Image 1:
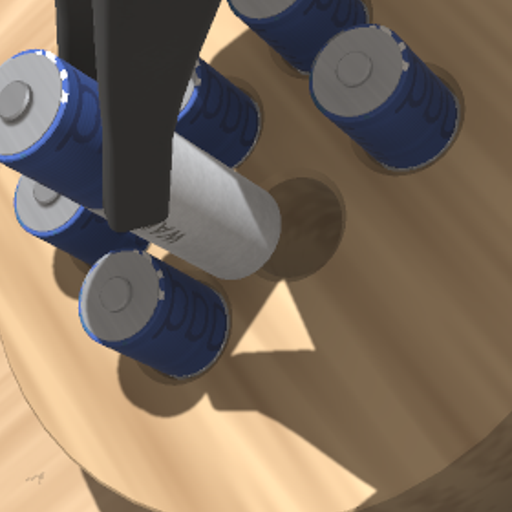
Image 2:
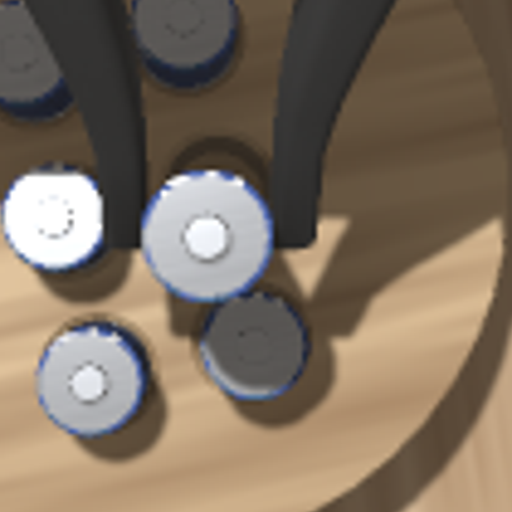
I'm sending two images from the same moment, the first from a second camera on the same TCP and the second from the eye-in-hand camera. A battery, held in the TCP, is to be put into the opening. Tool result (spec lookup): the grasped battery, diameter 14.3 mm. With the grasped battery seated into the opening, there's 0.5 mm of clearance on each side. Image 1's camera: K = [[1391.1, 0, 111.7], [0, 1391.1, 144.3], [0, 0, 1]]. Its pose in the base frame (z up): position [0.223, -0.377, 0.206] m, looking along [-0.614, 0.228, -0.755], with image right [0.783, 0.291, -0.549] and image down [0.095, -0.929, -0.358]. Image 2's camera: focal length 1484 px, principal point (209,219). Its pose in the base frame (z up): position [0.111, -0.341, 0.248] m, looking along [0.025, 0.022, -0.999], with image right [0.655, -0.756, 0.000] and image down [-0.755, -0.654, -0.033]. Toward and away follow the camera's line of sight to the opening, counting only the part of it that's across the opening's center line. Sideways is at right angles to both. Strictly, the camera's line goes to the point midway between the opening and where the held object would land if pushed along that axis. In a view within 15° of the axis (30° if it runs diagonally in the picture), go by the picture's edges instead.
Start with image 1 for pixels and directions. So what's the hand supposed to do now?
Shift the battery 5 mm toward the top of the picture and 3 mm to the near side. Then slide it straight in.
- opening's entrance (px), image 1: (290,224)
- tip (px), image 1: (238,232)
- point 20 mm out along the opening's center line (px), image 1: (222,177)
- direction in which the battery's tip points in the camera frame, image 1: [0.59, 0.35, 0.73]
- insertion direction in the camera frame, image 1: [0.55, 0.36, 0.76]
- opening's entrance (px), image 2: (218,188)
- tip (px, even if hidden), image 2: (213,230)
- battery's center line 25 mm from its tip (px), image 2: (210,233)
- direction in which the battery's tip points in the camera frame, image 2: [0.02, -0.01, 1.00]
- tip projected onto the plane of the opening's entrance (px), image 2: (213,231)
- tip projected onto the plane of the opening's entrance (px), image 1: (254,242)

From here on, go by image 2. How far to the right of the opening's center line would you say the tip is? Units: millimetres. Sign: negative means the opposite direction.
-1

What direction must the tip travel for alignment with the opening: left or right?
right

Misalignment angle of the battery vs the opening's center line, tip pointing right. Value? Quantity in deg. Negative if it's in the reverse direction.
1
